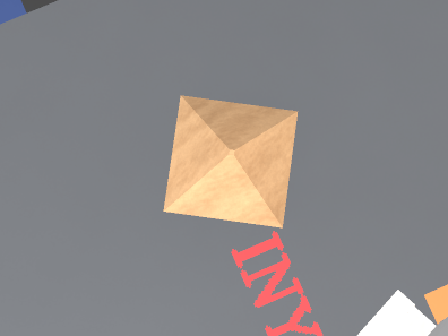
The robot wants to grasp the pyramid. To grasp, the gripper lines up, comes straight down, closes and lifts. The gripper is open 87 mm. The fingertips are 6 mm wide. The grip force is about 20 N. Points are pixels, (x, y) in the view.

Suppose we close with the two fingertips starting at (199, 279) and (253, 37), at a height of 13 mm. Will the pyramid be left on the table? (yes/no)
yes
